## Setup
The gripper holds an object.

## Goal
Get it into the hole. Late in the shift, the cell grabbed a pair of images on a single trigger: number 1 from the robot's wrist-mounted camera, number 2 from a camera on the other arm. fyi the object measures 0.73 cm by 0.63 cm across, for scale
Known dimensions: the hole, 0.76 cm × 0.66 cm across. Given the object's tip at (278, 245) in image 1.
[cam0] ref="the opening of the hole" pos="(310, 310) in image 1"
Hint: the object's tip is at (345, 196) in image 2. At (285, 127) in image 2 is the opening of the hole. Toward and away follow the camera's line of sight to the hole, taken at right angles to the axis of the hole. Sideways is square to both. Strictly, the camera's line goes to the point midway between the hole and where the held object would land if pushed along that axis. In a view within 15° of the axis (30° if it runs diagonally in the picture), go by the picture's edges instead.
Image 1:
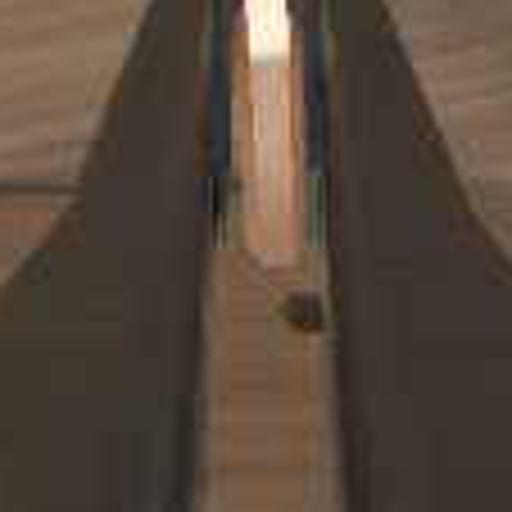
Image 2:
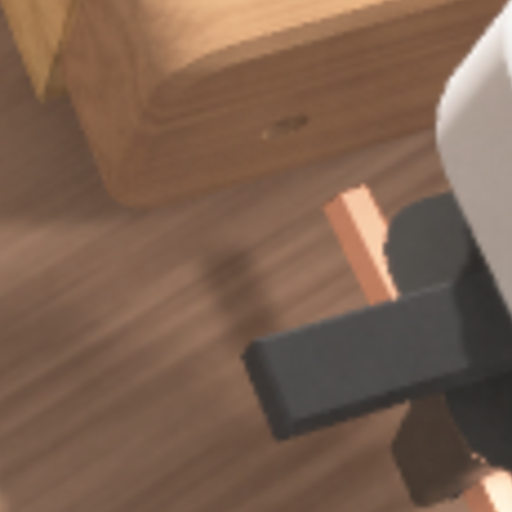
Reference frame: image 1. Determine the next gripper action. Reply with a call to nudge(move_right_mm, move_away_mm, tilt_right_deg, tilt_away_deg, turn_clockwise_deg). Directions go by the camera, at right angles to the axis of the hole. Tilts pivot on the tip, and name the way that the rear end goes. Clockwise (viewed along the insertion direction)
nudge(3.9, 0.2, 2, 0, -1)
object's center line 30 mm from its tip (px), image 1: (269, 41)
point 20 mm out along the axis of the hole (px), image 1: (313, 191)
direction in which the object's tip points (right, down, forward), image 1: [0.03, 0.80, 0.60]
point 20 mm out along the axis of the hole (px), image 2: (345, 261)
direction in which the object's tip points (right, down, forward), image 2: [-0.33, -0.84, 0.44]
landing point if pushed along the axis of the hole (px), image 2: (311, 120)
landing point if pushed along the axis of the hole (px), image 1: (277, 310)
